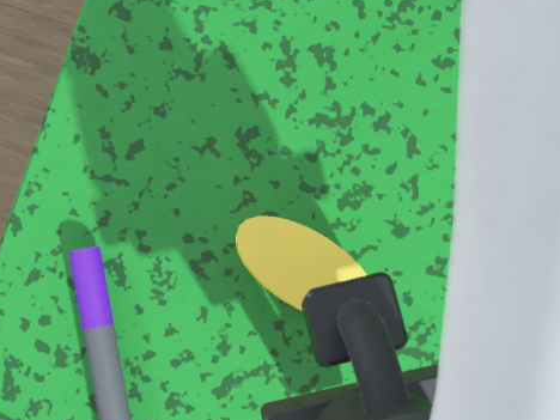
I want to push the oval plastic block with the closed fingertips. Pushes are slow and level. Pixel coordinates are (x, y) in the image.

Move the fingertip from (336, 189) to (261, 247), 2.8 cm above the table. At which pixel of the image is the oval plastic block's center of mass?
(303, 270)

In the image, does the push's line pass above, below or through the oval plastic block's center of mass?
Above it

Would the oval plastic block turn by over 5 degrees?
Yes
